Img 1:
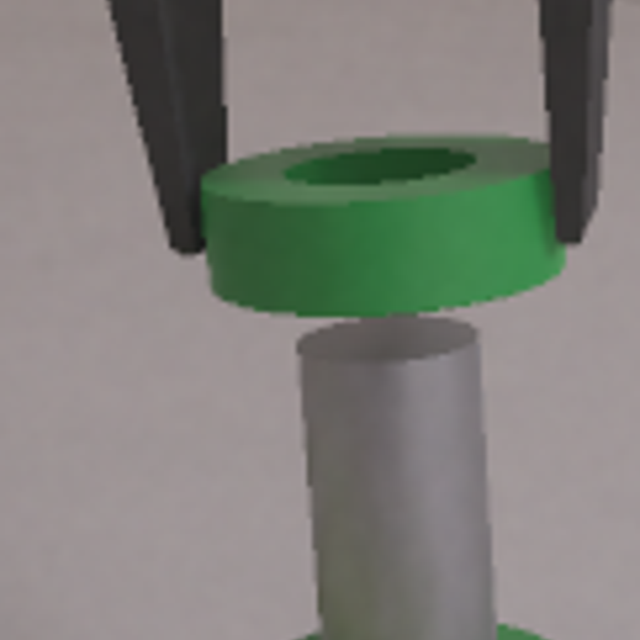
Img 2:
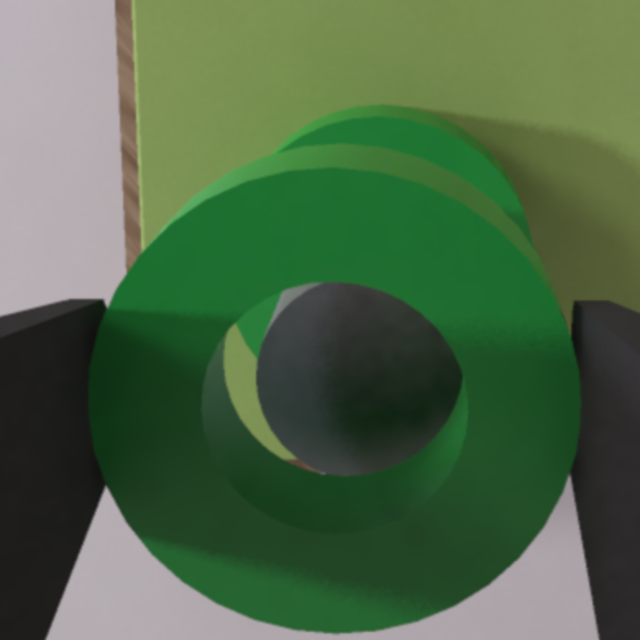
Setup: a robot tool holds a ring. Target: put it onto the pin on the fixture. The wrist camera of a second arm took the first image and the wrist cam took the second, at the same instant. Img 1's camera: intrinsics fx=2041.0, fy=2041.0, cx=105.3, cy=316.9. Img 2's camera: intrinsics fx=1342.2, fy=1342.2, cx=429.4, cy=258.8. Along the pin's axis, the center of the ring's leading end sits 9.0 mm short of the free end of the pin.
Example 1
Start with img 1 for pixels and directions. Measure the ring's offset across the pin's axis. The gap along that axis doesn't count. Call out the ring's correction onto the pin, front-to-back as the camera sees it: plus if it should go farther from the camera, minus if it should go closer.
+4.8 mm
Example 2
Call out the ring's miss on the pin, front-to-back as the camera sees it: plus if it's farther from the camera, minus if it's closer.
-4.8 mm
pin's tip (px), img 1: (387, 338)
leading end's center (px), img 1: (386, 272)
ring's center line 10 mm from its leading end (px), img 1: (379, 186)
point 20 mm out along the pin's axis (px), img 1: (375, 169)
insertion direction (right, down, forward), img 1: [0.10, 0.97, 0.24]
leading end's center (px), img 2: (343, 363)
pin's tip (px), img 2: (364, 380)
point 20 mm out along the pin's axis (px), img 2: (353, 458)
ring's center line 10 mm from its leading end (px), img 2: (336, 401)
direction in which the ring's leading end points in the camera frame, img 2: [0.00, -0.24, 0.97]
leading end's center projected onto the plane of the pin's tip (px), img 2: (349, 334)
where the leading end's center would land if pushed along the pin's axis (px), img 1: (391, 349)
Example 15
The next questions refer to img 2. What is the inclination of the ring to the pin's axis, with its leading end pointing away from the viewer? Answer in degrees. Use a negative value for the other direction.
0
